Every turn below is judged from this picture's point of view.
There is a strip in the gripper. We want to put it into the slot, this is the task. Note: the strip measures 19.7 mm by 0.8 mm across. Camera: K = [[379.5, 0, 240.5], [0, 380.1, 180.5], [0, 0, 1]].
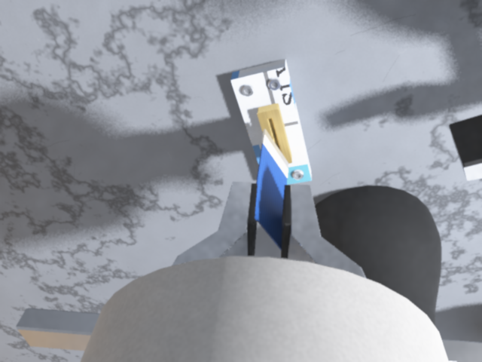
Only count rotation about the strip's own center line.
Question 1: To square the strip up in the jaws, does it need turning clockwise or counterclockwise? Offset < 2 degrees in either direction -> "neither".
clockwise
